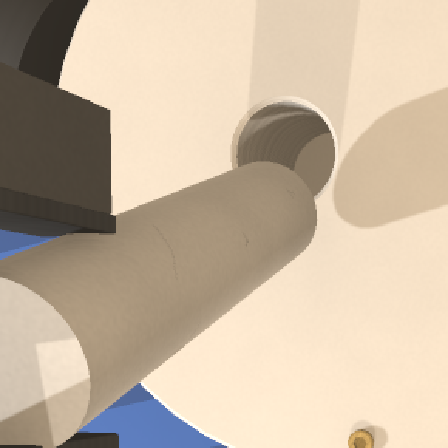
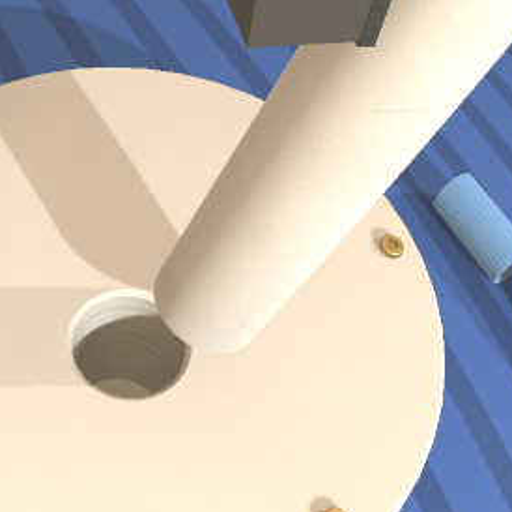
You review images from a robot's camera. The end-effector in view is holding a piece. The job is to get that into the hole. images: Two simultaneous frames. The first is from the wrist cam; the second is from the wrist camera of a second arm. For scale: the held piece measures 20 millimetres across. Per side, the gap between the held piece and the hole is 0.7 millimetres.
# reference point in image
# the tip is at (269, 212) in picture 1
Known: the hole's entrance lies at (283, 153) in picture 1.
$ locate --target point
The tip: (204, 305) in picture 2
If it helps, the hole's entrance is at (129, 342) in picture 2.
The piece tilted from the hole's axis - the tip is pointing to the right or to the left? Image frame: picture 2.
Left
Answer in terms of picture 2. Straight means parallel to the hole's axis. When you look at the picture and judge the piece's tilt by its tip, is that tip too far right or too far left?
The tip is too far left.
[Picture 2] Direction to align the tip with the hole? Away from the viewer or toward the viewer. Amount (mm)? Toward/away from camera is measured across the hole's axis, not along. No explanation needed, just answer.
Toward, 5 mm
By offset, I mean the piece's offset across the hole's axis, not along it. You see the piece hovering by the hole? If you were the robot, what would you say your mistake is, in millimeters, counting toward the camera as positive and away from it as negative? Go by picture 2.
-5 mm
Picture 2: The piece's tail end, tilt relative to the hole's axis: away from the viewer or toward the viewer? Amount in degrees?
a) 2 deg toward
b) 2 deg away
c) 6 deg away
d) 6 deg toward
c
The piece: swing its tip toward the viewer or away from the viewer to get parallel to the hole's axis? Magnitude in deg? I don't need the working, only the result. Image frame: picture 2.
Away, 6 deg
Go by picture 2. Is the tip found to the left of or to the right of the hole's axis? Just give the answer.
Right
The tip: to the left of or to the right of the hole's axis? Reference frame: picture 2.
Right
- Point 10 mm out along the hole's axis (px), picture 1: (267, 146)
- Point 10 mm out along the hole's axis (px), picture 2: (133, 315)
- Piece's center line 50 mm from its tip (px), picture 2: (356, 102)
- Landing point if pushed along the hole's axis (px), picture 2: (196, 334)
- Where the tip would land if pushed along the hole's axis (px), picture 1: (286, 216)
